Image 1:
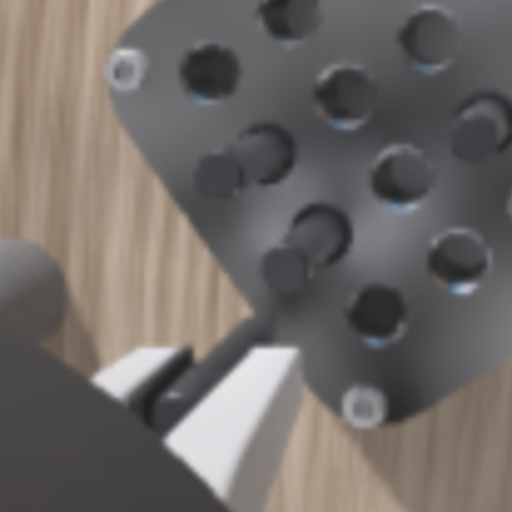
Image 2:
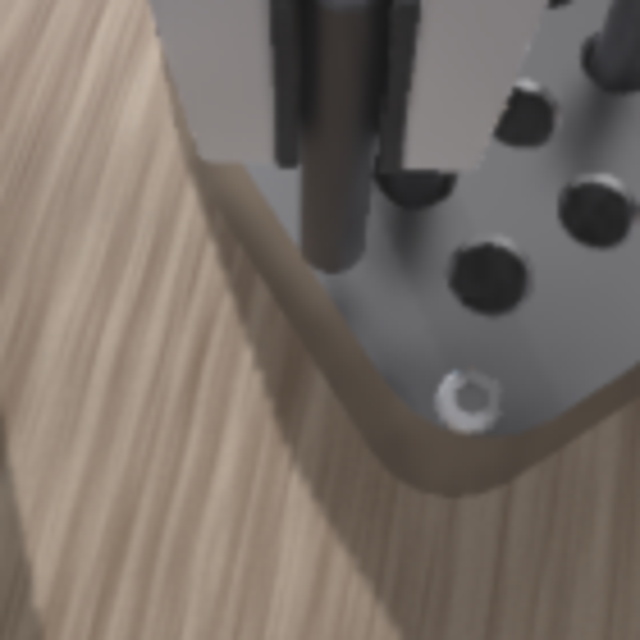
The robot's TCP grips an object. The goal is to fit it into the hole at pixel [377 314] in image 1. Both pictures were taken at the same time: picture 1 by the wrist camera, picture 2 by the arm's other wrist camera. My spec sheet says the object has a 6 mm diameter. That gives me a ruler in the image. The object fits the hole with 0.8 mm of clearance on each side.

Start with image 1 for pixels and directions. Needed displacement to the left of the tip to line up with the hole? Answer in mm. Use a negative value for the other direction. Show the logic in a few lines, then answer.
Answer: Tip at (256, 336), hole at (377, 314)
Gap along the axis ≈ 7.6 mm
Pushed straight in, it lands at (269, 322)
Its miss has a component of 109.3 px to the left
Scale that way ≈ 6.9 px/mm
Offset = 109.3 / 6.9 = 15.8 mm
Answer: -15.8

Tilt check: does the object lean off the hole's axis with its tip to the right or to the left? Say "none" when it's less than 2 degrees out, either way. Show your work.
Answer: Tip at (256, 336)
30 mm back along its center line: (196, 399)
If it were straight, that would be at (193, 404)
The difference has a component of 2.7 px to the right
At about 8.32 px/mm, that's 2.7 / 8.32 = 0.3 mm
Its rear end leans asin(0.3 / 30) = 1° that way, so its tip points to the left
Answer: none
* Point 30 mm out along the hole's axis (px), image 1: (340, 375)
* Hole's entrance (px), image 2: (491, 275)
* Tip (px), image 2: (332, 246)
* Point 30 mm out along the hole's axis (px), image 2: (546, 111)
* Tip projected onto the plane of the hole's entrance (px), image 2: (331, 279)

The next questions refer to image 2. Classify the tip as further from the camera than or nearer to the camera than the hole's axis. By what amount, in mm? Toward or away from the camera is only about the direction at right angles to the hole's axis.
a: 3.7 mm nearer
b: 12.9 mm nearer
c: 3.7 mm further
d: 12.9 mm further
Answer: a

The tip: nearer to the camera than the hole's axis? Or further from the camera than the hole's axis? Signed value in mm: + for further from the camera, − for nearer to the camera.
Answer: -3.7
